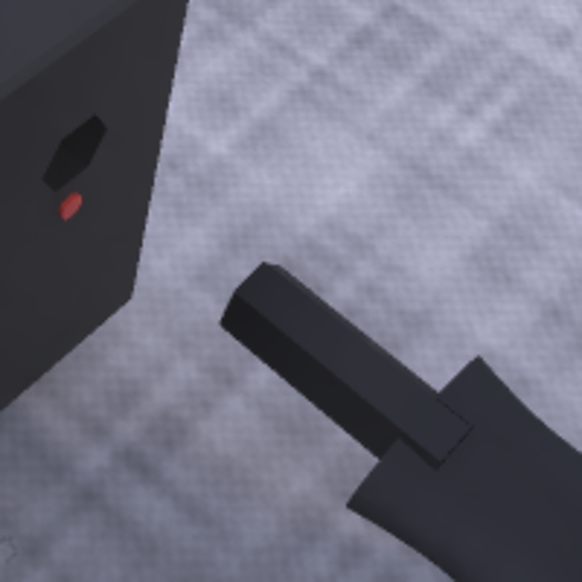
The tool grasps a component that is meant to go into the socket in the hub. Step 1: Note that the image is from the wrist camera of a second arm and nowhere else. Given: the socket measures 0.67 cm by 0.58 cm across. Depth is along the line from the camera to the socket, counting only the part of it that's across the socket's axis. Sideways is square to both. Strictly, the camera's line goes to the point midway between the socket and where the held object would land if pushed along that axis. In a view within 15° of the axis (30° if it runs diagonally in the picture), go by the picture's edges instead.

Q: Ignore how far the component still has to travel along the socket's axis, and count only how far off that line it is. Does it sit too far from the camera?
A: Yes.
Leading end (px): x=247, y=293
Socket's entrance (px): x=75, y=153
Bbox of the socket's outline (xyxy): [43, 115, 106, 191]
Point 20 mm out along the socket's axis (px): x=304, y=336
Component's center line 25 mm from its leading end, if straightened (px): x=554, y=537
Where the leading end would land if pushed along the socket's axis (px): x=113, y=186
